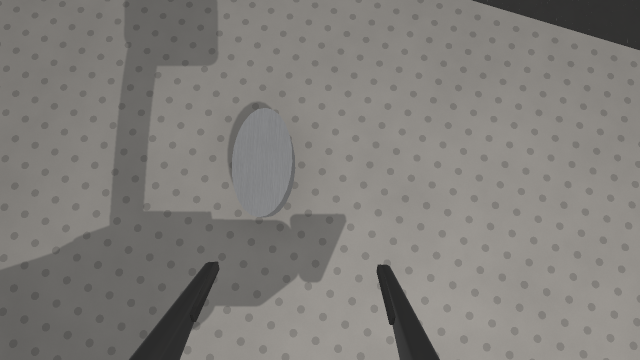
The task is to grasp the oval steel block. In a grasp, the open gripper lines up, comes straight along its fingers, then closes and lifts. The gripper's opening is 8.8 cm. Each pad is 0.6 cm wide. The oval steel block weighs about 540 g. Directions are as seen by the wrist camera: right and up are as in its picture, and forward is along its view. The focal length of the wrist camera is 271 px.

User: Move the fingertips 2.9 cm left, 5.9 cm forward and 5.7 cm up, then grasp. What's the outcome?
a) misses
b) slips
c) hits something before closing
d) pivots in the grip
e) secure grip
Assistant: e

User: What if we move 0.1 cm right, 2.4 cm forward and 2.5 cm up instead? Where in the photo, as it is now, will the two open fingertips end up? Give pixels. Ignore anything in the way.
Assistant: (234, 215) and (370, 217)

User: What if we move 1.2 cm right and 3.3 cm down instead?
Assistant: (240, 325) and (397, 327)
